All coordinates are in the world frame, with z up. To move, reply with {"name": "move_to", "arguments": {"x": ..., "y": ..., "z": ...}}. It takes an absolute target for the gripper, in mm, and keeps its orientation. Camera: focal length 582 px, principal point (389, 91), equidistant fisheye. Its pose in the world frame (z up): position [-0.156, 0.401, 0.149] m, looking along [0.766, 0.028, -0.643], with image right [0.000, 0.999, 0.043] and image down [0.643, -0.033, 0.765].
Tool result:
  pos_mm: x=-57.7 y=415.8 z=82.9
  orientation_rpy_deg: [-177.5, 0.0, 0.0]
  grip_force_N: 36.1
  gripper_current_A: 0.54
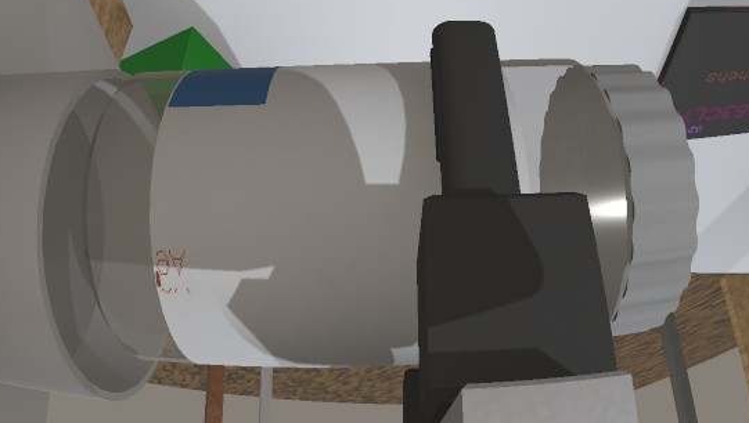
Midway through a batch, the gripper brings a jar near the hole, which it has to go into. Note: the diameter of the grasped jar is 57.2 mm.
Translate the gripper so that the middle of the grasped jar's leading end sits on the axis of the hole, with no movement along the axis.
{"name": "move_to", "arguments": {"x": -58.9, "y": 415.8, "z": 88.0}}
